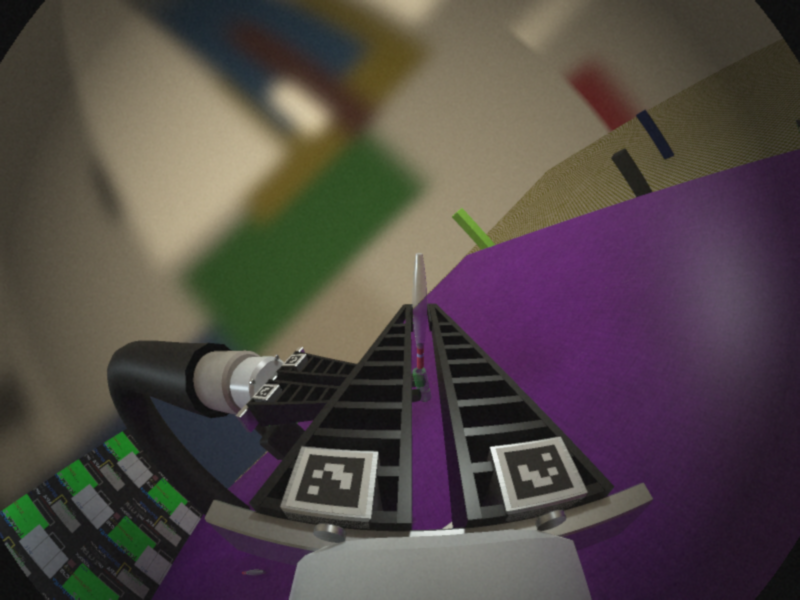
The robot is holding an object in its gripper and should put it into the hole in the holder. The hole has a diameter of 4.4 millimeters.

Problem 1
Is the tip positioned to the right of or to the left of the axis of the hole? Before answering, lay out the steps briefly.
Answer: Tip at (420, 367), hole at (418, 370)
Gap along the axis ≈ 2.2 mm
Pushed straight in, it lands at (421, 370)
Its miss has a component of 2.3 px right
Scale that way ≈ 1.71 px/mm
Offset = 2.3 / 1.71 = 1.3 mm
Answer: Right
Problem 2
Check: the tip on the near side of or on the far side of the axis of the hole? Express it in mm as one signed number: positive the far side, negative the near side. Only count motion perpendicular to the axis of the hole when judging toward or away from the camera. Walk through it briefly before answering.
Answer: Tip at (420, 367), hole at (418, 370)
Gap along the axis ≈ 2.2 mm
Pushed straight in, it lands at (421, 370)
Its miss has a component of 0.4 px to the near side
Scale that way ≈ 1.0 px/mm
Offset = 0.4 / 1.0 = 0.4 mm
Answer: -0.4
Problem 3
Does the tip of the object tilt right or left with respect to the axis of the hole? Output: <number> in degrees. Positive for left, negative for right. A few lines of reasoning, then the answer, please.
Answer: Tip at (420, 367)
50 mm back along its center line: (419, 285)
If it were straight, that would be at (401, 288)
The difference has a component of 18.1 px right
At about 1.97 px/mm, that's 18.1 / 1.97 = 9.2 mm
Its back end leans asin(9.2 / 50) = 11° that way, so its tip points left
Answer: 11
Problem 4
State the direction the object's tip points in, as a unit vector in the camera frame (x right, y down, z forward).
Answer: [0.04, 0.93, 0.36]
